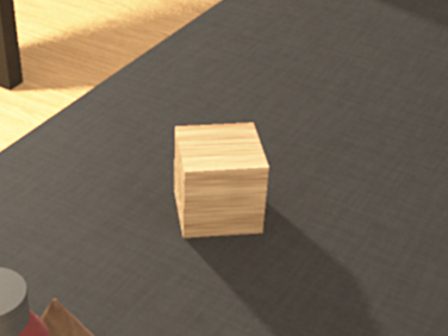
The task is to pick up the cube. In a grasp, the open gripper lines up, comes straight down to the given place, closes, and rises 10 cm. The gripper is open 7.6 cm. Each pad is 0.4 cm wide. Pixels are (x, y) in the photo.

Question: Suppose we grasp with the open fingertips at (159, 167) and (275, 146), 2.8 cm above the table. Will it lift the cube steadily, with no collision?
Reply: Yes
